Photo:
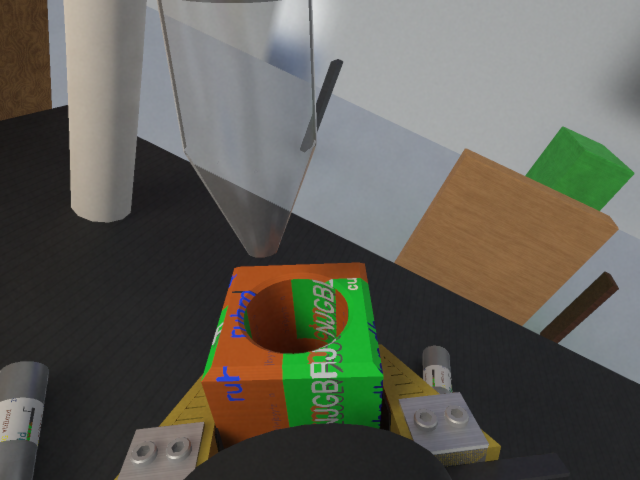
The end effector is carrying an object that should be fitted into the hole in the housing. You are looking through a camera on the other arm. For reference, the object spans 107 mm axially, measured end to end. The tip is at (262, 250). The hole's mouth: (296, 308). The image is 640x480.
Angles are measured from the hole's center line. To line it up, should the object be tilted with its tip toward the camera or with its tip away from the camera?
Tilt it 8.7° with its tip away from the camera.
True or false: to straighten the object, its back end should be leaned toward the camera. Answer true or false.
true
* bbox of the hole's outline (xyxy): [242, 275, 348, 349]
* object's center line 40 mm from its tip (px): (244, 71)
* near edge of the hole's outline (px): (302, 348)
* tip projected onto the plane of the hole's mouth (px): (272, 314)
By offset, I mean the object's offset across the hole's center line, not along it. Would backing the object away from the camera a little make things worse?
No
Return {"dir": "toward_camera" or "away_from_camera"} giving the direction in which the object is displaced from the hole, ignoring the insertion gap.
{"dir": "toward_camera"}
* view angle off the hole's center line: 47.0 degrees
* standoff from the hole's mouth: 21 mm
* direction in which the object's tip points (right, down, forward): [0.03, 0.91, 0.42]
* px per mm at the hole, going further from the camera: 2.5
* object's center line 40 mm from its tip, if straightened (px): (236, 75)
